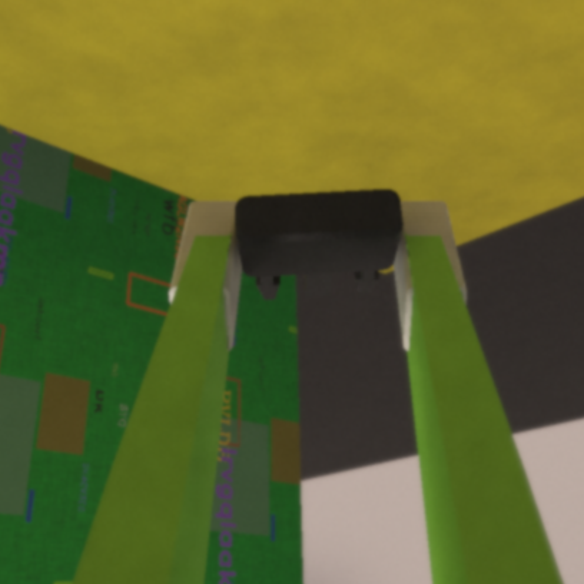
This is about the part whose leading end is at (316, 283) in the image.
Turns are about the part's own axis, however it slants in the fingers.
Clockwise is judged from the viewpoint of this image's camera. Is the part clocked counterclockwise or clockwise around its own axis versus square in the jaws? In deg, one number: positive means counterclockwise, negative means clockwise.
4
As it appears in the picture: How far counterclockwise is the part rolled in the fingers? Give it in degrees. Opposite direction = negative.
4
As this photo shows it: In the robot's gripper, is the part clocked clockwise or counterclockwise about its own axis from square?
counterclockwise
